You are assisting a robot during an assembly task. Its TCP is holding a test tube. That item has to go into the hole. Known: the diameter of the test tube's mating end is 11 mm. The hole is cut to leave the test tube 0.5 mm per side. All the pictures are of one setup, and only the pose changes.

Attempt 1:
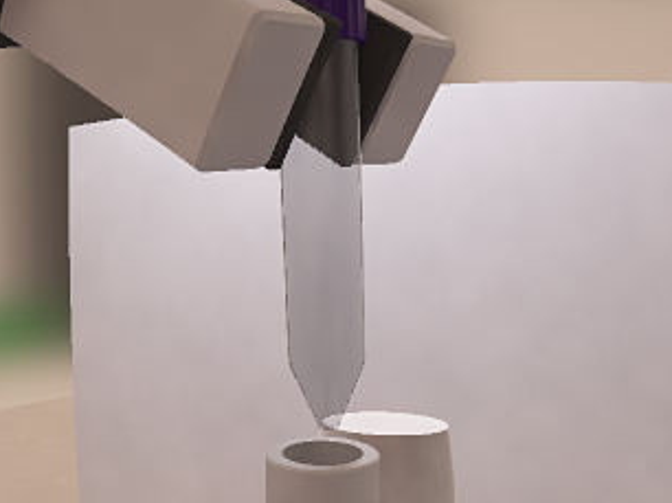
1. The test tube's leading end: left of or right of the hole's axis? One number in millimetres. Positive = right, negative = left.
+1
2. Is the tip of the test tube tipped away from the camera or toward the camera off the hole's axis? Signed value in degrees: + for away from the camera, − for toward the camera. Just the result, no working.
0
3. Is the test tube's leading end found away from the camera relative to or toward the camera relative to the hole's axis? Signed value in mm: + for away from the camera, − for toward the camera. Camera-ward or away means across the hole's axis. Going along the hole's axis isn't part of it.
+1

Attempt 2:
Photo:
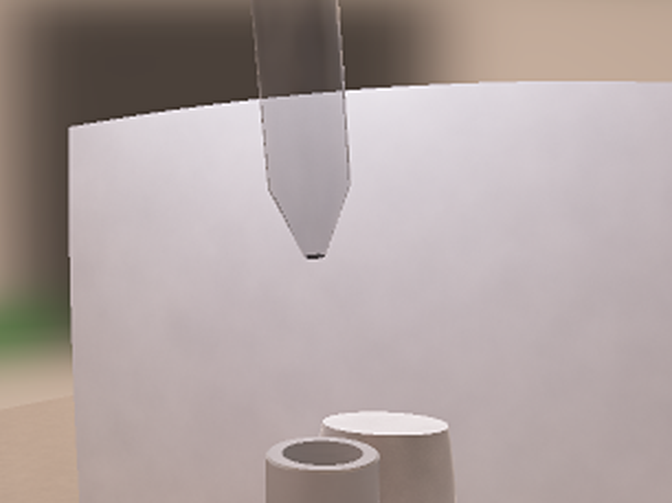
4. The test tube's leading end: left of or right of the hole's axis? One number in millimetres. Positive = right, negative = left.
-1
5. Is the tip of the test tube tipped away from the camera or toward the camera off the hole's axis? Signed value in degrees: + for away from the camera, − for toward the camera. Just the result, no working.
+8
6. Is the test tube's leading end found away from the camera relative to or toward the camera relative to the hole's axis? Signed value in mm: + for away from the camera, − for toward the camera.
-2

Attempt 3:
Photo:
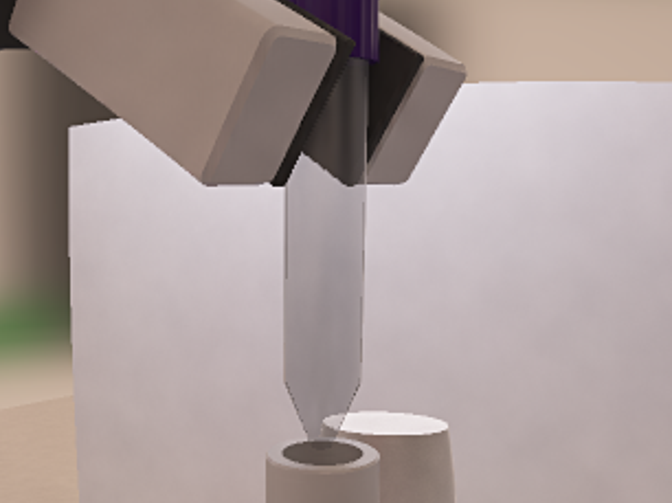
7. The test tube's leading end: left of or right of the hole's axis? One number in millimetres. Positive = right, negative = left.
0
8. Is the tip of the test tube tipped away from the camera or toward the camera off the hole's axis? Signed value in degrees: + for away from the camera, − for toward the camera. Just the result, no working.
0
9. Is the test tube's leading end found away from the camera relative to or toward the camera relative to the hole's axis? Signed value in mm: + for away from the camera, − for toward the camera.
0

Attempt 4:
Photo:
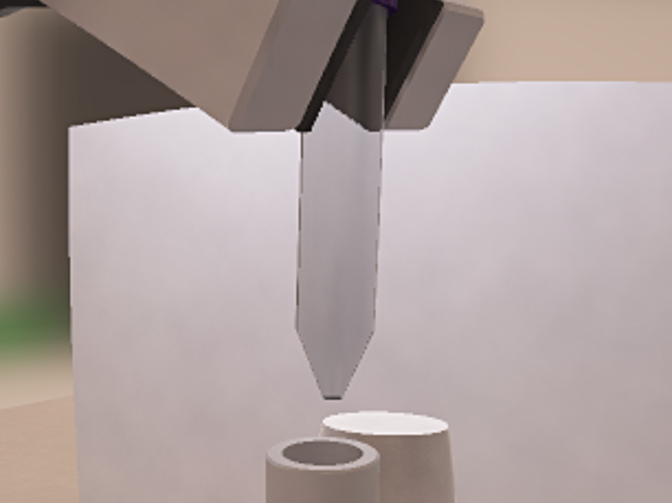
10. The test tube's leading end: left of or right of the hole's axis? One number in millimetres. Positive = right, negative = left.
+1
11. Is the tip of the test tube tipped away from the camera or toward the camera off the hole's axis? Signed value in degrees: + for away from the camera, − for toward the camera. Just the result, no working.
-2
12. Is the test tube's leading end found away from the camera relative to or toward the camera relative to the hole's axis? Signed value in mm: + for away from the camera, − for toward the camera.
-1

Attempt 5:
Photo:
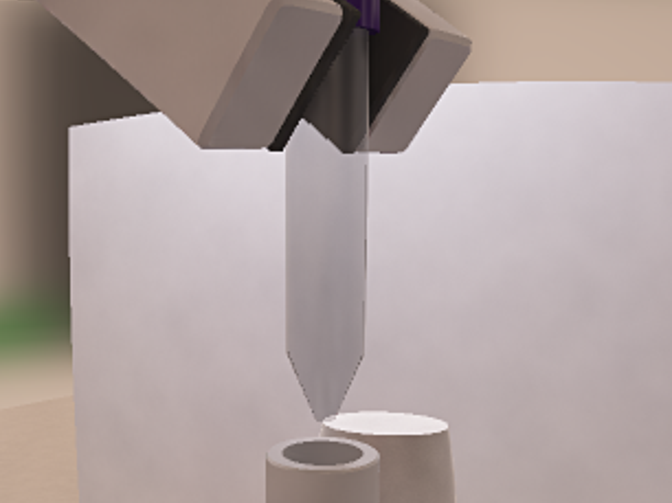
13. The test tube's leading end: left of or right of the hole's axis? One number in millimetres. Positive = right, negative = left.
0
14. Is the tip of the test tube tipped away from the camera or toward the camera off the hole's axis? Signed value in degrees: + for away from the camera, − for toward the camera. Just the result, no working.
0
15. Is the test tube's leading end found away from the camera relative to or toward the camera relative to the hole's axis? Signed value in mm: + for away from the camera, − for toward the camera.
0

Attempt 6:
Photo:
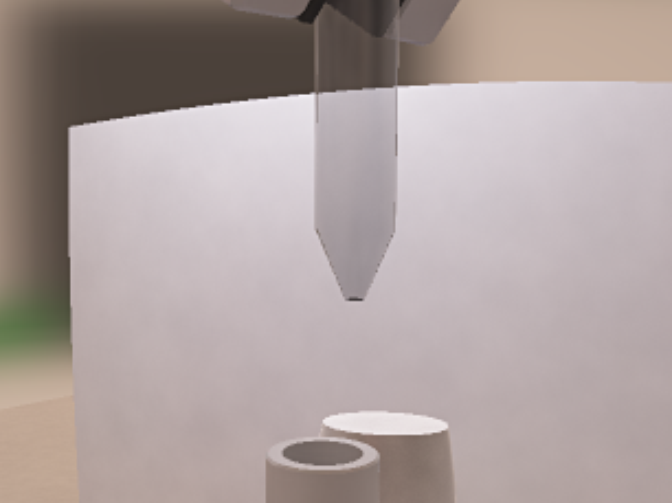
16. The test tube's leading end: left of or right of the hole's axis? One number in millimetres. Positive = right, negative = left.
+4
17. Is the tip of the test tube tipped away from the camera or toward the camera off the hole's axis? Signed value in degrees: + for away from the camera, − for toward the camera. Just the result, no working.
0

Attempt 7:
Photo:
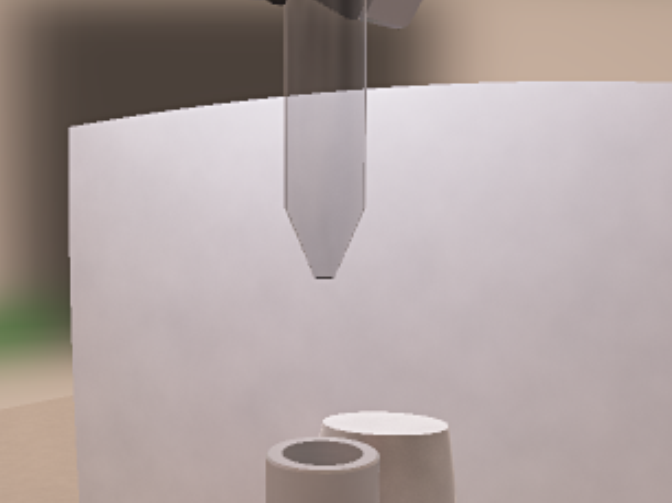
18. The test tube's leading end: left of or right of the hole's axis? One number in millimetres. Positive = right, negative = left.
0
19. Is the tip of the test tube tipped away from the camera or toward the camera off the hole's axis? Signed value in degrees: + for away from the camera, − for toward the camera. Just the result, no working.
0
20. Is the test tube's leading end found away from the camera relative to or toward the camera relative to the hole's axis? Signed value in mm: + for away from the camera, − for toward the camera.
0

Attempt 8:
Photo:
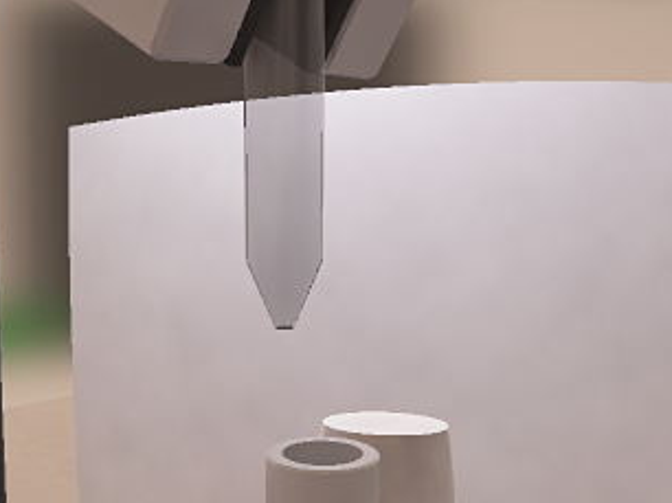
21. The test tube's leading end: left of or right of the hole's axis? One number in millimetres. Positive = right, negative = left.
-6
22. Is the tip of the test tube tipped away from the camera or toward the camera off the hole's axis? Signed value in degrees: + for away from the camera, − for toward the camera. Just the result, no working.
0
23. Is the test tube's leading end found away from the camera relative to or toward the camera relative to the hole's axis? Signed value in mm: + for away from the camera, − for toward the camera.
+4
